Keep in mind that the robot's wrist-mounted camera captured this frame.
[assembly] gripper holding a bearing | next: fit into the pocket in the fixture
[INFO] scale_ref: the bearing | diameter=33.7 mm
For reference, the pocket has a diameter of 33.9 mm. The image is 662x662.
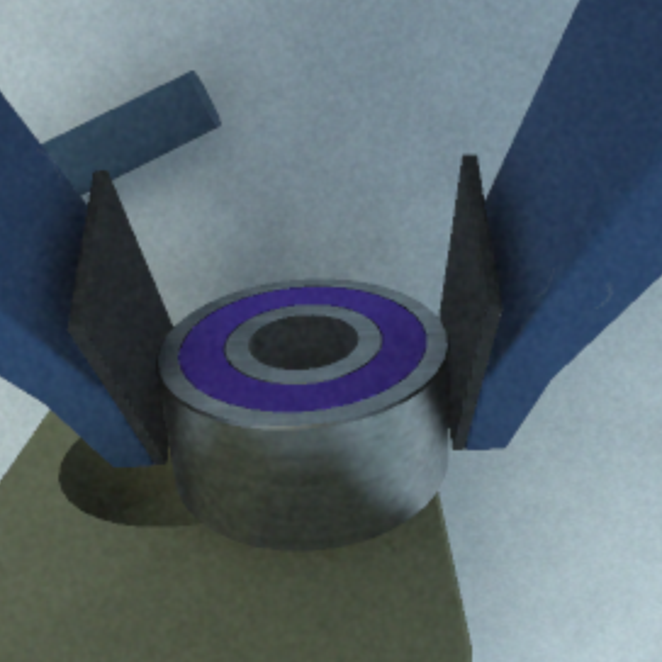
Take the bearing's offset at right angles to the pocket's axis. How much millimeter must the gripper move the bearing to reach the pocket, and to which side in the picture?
15.0 mm to the left
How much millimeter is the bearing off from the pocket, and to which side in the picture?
15.0 mm to the right
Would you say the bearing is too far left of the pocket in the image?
No
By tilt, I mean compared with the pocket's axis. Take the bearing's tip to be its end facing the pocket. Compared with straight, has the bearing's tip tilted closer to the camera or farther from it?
Farther from the camera.
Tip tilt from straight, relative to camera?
7° away from the camera.
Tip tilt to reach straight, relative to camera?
7° toward the camera.
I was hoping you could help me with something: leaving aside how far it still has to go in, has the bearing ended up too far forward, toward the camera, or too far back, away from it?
forward
